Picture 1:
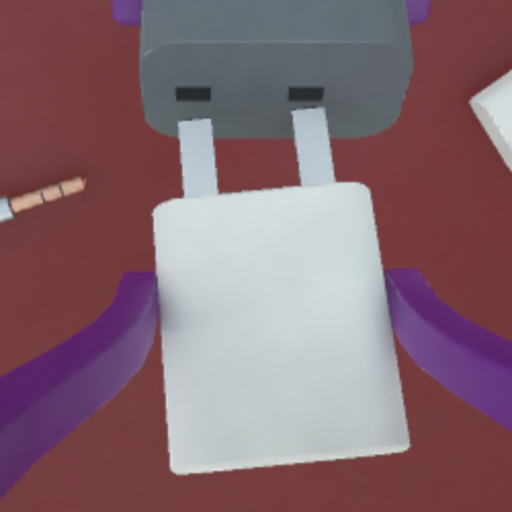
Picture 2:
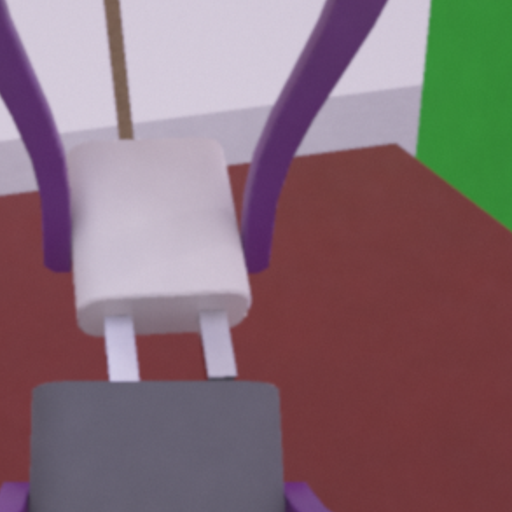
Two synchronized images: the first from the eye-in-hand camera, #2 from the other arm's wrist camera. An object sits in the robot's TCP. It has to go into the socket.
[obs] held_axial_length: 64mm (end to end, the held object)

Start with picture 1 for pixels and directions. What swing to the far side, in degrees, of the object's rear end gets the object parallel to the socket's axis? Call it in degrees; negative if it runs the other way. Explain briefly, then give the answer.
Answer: If it were straight, the object would be seen about 55° from end-on
It's seen about 67° from end-on
Its rear end leans 67 - 55 = 12° to the far side, so its tip points to the near side
So: -12

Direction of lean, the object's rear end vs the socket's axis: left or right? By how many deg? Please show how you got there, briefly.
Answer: Tip at (251, 116)
50 mm back along its center line: (280, 376)
If it were straight, that would be at (258, 363)
The difference has a component of 22.5 px right
At about 5.86 px/mm, that's 22.5 / 5.86 = 3.8 mm
Its rear end leans asin(3.8 / 50) = 4° that way, so its tip points left
So: Right, 4°

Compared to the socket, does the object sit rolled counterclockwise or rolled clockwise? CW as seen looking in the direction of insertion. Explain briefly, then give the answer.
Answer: Across its tip, its midline runs from (178, 123) to (323, 109)
Matched to the socket, that would run from (178, 121) to (322, 110)
So it's rolled about 3° counterclockwise
So: Counterclockwise

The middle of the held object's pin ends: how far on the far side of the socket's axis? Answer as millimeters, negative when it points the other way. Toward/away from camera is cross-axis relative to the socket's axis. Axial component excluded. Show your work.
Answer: Picture 1: tip at (251, 116), socket at (249, 94)
Picture 2: tip at (173, 385), socket at (175, 399)
Let g be the gap along the axis, d the offset away from picture 1's camera, and s the offset to the right in picture 1
s ≈ 0.1 mm
In picture 1 it looks 4.3 mm out along the axis: 0.8 g + 0.59 d = 4.3
In picture 2 it looks 3.1 mm out along the axis: 0.97 g - 0.23 d + 0.03 s = 3.1
Solving: g = 3.7 mm, d = 2.2 mm
So: +2.2

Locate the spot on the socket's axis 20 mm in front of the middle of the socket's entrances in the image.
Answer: (252, 181)

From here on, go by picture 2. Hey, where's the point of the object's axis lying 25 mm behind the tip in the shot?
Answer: (160, 290)

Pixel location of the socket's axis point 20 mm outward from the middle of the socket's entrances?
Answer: (173, 313)

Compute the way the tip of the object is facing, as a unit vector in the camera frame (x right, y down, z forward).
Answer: [0.09, 0.90, -0.42]

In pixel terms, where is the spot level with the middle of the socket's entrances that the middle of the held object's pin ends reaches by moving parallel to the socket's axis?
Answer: (173, 401)

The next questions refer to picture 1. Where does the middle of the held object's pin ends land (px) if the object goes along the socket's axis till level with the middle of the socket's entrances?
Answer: (250, 100)
